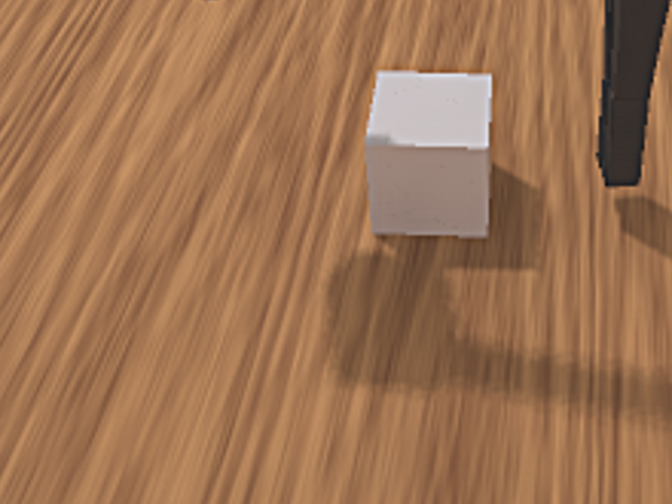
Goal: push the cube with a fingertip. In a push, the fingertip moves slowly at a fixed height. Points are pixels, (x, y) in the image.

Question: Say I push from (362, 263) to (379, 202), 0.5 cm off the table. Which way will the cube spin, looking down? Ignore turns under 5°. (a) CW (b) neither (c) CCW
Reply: a
